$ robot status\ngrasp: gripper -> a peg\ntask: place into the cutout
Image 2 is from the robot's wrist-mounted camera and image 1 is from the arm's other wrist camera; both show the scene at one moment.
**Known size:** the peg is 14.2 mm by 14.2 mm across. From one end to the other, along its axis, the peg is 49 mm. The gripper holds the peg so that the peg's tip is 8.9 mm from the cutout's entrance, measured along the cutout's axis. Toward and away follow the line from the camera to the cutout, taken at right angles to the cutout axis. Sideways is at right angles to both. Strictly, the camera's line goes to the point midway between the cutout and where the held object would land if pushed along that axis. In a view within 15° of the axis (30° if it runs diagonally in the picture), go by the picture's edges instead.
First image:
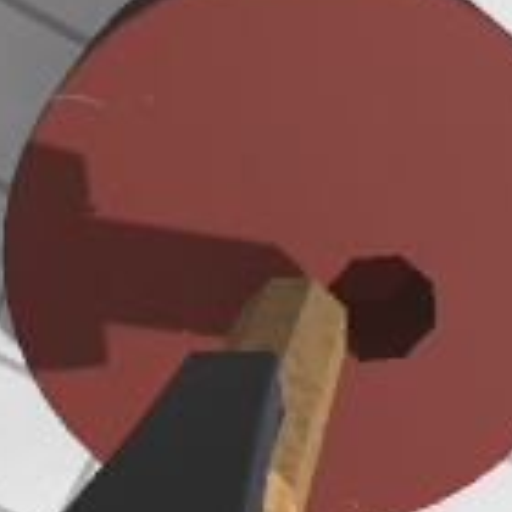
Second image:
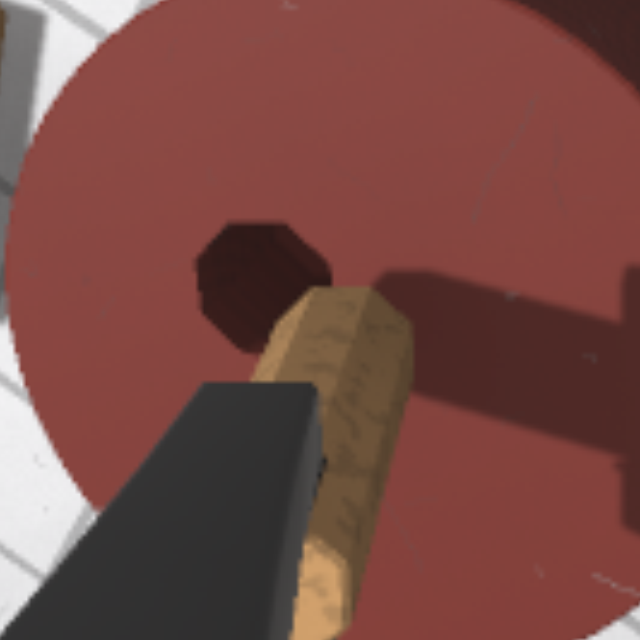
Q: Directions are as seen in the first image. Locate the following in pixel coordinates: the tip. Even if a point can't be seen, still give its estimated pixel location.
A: (295, 324)
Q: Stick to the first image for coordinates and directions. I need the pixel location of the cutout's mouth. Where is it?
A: (379, 309)
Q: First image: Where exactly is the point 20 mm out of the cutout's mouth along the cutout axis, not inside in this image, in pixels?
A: (394, 364)
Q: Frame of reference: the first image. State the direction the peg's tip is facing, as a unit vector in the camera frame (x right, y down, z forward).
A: [0.02, -0.45, 0.89]
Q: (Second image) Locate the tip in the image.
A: (346, 347)
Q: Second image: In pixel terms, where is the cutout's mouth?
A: (264, 289)
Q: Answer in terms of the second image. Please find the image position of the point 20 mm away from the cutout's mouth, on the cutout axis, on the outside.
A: (193, 364)
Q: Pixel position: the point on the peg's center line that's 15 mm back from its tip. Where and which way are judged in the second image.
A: (324, 408)
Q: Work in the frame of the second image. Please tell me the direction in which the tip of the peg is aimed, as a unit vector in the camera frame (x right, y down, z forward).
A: [0.02, -0.45, 0.89]
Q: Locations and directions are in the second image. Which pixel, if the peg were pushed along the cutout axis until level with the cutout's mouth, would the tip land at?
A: (372, 314)
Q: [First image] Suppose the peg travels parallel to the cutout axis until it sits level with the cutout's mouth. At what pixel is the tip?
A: (292, 301)
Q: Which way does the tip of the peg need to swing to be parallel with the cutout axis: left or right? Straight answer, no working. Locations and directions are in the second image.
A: Right
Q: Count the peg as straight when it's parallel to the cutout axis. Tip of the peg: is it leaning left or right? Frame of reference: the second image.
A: Left.
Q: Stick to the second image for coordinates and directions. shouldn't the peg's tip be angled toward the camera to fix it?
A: yes
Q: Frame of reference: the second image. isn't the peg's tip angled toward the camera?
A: no
